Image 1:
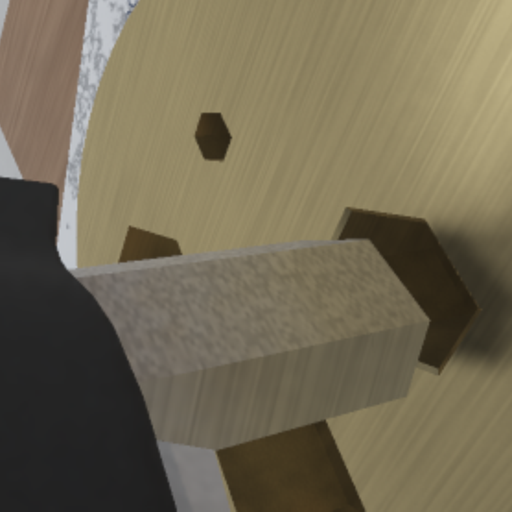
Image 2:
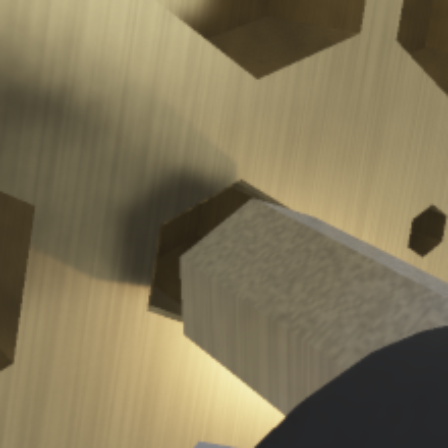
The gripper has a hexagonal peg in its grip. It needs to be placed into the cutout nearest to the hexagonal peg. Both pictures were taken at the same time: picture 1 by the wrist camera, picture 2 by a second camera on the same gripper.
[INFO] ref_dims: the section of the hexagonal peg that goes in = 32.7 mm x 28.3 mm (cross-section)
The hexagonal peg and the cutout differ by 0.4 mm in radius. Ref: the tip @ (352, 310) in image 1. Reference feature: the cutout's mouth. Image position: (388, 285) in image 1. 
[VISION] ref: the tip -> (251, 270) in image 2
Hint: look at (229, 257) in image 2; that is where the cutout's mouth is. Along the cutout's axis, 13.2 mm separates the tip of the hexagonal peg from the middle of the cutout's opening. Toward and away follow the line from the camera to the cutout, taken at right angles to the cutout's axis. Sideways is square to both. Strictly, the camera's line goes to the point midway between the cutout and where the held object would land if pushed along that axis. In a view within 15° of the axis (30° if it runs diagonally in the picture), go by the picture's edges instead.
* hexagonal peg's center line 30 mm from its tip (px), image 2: (342, 327)

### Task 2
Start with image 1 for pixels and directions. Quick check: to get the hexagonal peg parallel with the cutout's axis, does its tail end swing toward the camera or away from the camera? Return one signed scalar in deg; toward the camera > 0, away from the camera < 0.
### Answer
-1

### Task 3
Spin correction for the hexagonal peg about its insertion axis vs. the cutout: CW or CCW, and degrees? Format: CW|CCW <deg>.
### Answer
CW 11

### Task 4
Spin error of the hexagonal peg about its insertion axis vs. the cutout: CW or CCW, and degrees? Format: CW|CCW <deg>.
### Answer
CCW 11

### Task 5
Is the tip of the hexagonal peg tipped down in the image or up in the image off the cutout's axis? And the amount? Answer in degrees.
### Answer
down, 1°

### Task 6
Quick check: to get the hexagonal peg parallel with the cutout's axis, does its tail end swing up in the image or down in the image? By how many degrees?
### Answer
down, 1°
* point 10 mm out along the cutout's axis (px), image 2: (254, 272)
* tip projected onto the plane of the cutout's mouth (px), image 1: (396, 301)
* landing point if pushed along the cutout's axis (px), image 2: (218, 251)
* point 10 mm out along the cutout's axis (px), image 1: (356, 291)
